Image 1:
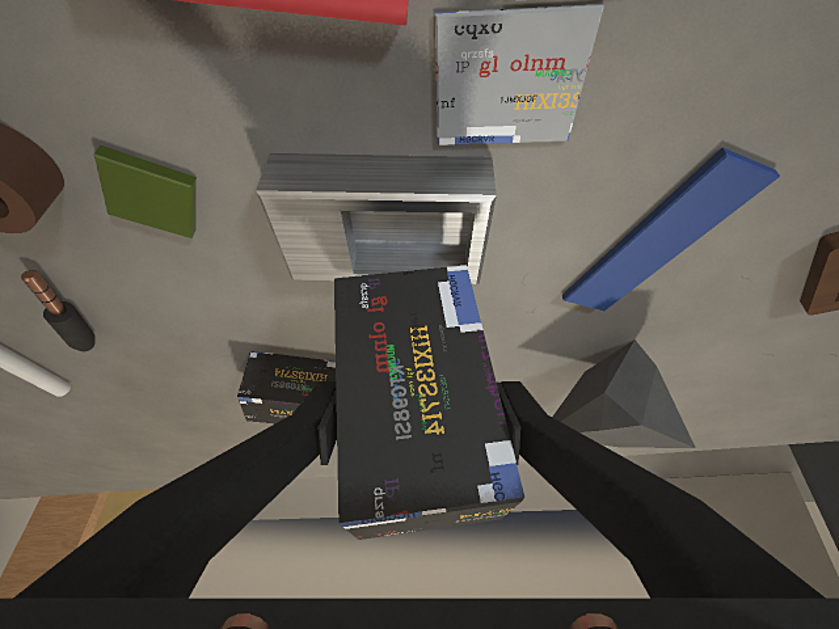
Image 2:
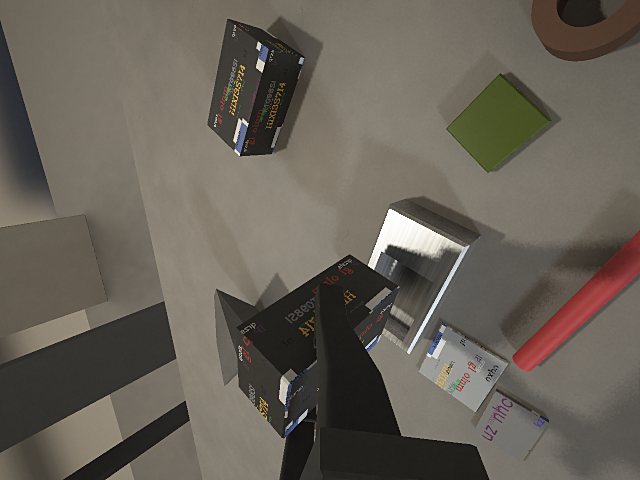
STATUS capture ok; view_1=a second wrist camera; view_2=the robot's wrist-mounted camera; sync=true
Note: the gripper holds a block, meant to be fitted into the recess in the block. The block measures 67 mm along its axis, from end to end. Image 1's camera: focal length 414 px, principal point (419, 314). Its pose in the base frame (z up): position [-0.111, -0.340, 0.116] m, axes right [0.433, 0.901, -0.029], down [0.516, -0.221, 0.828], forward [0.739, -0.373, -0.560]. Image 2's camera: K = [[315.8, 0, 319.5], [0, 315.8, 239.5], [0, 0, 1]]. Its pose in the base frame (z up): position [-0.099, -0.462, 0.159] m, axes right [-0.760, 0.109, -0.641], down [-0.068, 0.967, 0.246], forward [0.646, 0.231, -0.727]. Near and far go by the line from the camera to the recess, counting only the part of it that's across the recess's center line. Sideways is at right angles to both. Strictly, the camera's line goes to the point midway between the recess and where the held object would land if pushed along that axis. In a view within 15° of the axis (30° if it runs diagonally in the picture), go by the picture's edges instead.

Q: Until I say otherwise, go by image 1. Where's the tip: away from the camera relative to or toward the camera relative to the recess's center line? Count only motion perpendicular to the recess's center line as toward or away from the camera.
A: Away

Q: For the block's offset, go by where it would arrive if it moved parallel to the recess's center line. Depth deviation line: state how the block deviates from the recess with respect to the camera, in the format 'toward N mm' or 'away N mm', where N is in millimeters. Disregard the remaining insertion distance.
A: away 7.8 mm

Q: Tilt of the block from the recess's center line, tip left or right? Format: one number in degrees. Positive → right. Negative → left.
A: -9

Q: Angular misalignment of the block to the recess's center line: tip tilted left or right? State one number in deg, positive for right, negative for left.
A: -9

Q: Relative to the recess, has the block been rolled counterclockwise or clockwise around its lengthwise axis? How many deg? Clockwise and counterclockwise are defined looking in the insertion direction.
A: 0°

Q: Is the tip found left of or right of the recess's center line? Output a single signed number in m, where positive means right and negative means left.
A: -0.0010

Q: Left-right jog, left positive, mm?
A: -1.0 mm

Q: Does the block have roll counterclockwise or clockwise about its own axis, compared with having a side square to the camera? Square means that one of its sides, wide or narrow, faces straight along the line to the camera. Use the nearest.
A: Clockwise
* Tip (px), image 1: (402, 298)
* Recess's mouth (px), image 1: (408, 246)
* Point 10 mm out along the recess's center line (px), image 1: (407, 269)
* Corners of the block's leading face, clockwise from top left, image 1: (336, 277), (463, 265), (456, 315), (349, 326)
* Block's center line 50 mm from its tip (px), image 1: (422, 452)
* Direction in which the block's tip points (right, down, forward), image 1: [-0.13, -0.83, 0.55]
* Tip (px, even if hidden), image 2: (365, 298)
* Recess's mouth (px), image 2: (392, 297)
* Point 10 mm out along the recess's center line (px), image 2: (382, 304)
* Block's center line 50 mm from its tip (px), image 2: (292, 358)
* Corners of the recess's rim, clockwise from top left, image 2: (381, 251), (433, 282), (402, 341), (358, 309)
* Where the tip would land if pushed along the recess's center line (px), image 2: (381, 287)
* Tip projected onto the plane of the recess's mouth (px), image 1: (404, 261)

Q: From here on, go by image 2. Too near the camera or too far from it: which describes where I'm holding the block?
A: Too far from it.

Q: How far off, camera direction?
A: 1.7 mm too far from the camera.
